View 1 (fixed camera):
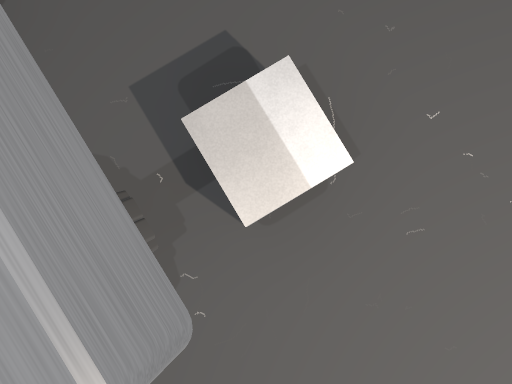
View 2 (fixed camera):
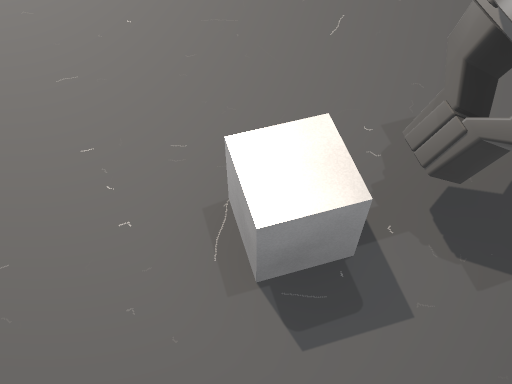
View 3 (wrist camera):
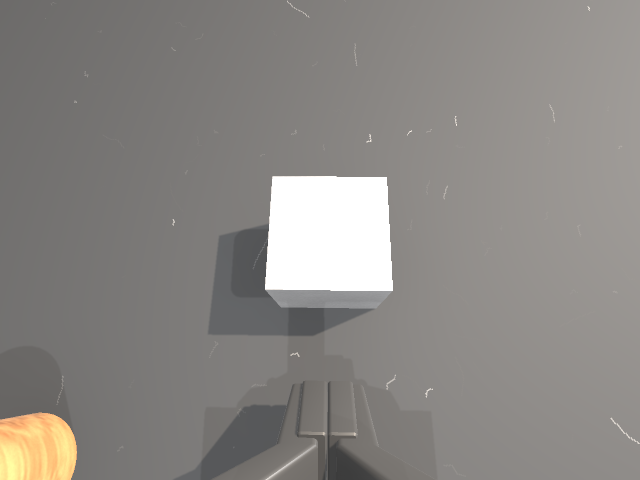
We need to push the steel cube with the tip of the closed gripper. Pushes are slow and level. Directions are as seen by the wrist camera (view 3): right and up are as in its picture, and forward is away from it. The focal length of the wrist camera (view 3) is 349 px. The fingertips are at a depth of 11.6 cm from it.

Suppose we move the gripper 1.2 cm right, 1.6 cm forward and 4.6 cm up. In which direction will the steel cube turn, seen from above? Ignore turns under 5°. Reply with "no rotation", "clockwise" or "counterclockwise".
counterclockwise

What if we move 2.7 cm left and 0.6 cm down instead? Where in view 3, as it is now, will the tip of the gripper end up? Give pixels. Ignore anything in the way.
(244, 430)

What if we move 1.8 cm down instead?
(327, 466)

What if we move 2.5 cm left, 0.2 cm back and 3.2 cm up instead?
(249, 316)

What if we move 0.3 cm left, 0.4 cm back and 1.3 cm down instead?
(316, 459)
